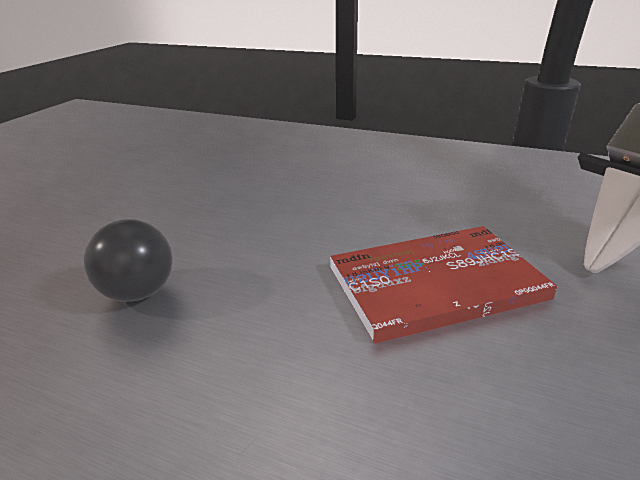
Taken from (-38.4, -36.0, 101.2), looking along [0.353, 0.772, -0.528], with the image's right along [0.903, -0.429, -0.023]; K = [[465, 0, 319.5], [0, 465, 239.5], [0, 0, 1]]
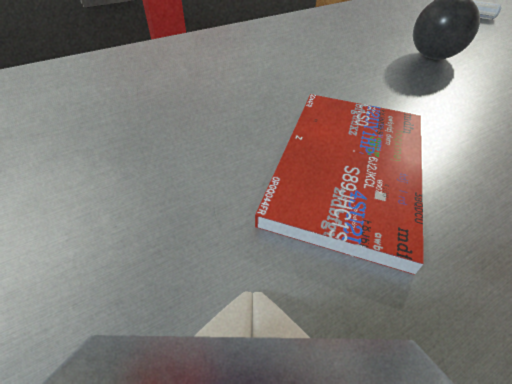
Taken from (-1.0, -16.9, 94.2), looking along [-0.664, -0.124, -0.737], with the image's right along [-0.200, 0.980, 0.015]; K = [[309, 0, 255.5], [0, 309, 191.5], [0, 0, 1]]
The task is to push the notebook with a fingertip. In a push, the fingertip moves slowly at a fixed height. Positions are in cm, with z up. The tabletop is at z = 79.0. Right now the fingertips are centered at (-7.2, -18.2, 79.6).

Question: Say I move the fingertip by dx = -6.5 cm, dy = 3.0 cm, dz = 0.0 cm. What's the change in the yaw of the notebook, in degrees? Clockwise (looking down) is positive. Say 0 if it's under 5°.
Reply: 0
